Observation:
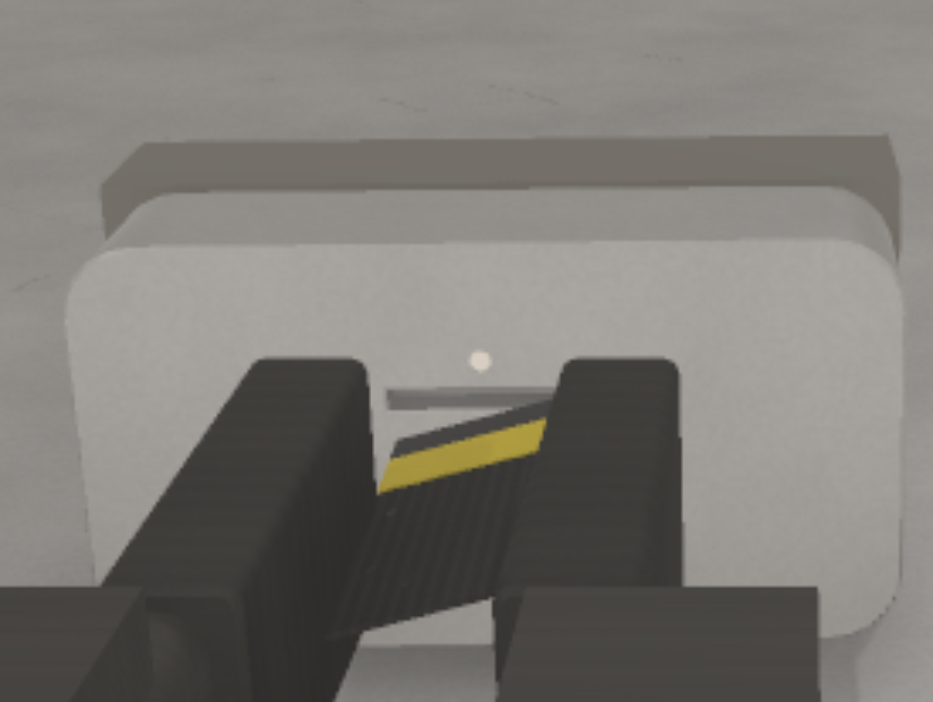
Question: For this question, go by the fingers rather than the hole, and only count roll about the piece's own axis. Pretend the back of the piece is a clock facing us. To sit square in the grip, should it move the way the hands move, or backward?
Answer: It should move the way the hands move, 15°.

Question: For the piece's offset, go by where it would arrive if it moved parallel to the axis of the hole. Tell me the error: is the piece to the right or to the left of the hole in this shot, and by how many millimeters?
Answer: To the right, 1.6 millimeters

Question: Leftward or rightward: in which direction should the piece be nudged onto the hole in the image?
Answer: Leftward

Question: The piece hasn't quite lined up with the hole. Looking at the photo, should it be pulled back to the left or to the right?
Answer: It should be pulled back to the left.

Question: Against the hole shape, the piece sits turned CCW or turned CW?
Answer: CCW

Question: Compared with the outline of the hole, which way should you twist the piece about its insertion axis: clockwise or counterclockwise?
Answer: Twist it clockwise.

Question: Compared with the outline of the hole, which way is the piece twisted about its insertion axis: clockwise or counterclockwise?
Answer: It's twisted counterclockwise.

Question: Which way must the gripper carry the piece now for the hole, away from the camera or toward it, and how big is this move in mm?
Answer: Away from the camera, 9.5 mm.

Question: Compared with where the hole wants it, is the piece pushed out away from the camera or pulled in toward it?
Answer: Pulled in

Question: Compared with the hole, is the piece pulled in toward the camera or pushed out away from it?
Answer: Pulled in
